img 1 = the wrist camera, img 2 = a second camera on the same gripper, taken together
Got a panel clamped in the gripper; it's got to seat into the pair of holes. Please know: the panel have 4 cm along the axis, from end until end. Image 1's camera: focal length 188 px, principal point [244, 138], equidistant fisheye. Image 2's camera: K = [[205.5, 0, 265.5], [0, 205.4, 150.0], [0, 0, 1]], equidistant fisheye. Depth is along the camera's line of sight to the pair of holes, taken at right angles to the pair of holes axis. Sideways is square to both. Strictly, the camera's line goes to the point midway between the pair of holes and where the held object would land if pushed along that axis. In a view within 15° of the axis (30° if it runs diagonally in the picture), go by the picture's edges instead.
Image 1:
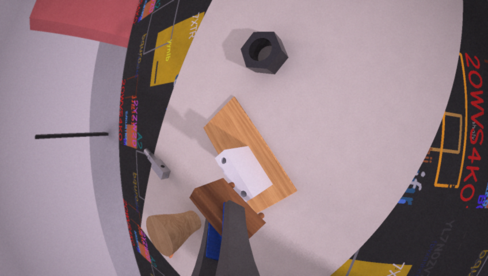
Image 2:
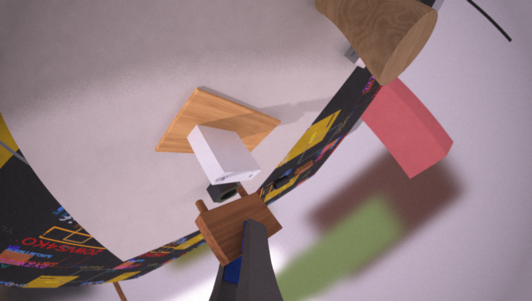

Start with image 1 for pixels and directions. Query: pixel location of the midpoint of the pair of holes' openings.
[233, 177]
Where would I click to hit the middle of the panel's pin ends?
[246, 199]
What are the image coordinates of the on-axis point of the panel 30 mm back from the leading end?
[223, 214]
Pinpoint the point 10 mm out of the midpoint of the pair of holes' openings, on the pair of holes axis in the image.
[226, 179]
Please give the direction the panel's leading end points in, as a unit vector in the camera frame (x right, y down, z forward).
[0.53, -0.07, 0.84]
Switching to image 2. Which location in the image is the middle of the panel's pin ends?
[220, 193]
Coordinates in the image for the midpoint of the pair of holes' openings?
[239, 176]
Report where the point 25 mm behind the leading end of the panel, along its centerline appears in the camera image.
[241, 226]
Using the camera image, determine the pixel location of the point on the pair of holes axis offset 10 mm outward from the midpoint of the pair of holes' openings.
[247, 188]
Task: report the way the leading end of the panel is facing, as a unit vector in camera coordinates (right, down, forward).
[-0.58, -0.74, 0.35]
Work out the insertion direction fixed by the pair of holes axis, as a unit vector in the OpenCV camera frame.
[-0.55, -0.76, 0.34]
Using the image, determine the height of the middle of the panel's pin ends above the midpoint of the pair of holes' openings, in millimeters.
7.9 mm
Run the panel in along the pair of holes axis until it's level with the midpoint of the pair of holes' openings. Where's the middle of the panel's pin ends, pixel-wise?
[214, 183]
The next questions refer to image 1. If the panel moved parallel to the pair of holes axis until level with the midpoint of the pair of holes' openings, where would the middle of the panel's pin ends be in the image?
[251, 196]
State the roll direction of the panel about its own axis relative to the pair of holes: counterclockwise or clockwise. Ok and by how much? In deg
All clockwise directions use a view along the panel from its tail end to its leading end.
Counterclockwise, 15°
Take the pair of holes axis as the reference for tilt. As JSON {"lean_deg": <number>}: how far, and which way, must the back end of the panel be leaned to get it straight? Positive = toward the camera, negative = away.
{"lean_deg": 2}
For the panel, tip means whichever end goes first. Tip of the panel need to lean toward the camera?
No
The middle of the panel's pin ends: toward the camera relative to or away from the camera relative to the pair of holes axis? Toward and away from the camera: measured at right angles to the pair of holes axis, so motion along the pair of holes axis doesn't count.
Toward
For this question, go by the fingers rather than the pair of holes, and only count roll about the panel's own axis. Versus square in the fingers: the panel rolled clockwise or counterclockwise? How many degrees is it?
Counterclockwise, 12°
